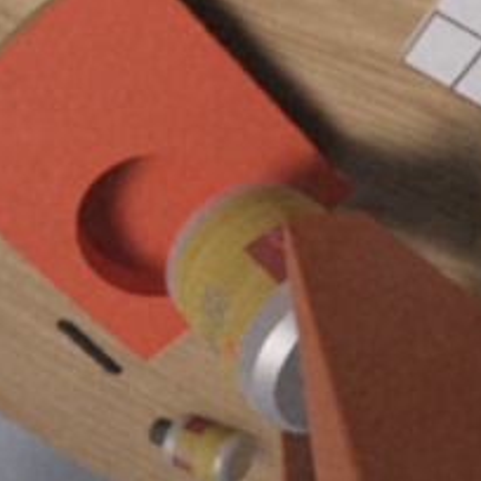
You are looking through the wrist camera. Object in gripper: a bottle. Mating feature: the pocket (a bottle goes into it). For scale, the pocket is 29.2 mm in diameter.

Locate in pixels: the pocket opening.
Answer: x=157, y=228

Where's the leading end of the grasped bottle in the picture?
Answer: x=240, y=251

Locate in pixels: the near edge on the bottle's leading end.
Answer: x=230, y=192

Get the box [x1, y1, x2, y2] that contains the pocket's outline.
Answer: [75, 153, 238, 297]

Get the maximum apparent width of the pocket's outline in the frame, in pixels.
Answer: 164 px

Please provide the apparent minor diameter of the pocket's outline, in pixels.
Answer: 144 px

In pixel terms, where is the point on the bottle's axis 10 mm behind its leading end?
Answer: x=270, y=280

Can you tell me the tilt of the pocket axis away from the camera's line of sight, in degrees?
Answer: 25.6 degrees

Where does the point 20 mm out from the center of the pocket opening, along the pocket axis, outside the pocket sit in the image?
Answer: x=165, y=282

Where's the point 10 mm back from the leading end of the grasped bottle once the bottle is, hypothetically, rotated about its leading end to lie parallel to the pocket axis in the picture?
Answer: x=251, y=279

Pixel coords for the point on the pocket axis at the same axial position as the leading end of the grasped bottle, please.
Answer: x=161, y=259

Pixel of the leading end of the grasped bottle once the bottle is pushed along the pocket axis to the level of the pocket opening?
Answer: x=229, y=221

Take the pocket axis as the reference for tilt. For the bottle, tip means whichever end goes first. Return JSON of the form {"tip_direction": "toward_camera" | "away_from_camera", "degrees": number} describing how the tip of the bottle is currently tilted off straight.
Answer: {"tip_direction": "toward_camera", "degrees": 7.8}

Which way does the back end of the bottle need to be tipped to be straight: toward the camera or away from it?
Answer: The back end needs to be tipped toward the camera.

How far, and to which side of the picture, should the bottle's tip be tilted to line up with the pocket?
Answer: 15.9° to the right

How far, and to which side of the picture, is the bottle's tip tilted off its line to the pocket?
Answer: 15.9° to the left

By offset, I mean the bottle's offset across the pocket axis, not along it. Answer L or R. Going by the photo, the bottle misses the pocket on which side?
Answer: R

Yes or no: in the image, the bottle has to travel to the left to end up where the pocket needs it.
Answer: Yes
